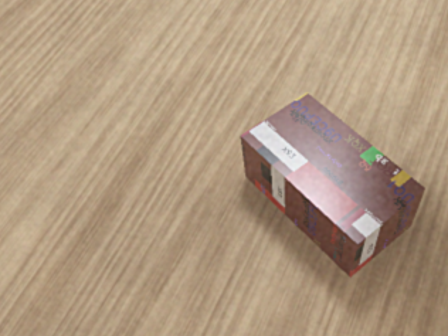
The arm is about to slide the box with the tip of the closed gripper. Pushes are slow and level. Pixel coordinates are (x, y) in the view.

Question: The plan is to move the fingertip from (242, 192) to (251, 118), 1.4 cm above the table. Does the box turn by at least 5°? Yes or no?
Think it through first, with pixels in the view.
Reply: In the view, it goes mostly up.
The center of mass is at (327, 181). Projected to the push's height, it's at (327, 188).
The push's line passes left of the center of mass.
Pushing up, left of the center of mass, turns it clockwise.
Answer: Yes
